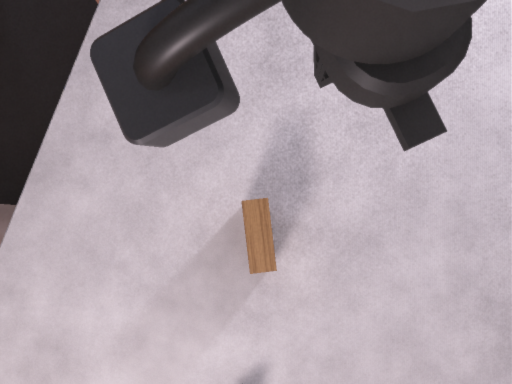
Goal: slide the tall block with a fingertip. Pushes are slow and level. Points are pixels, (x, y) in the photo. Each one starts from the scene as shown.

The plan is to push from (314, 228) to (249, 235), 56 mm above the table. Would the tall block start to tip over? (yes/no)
yes

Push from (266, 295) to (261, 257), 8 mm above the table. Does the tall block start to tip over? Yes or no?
No
